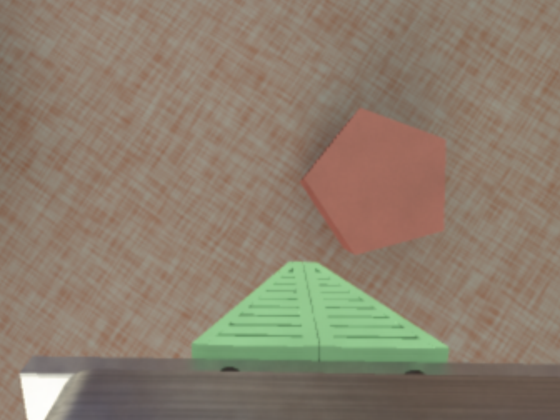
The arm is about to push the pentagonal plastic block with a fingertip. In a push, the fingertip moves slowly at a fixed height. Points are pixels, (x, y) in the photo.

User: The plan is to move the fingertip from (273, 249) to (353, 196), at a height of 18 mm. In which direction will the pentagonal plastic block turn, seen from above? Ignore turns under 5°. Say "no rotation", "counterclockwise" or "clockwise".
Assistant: no rotation
